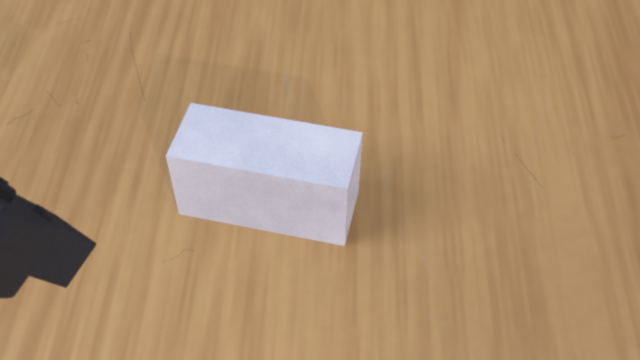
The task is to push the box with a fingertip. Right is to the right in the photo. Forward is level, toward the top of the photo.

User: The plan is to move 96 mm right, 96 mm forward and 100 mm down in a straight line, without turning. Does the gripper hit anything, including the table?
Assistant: Yes.
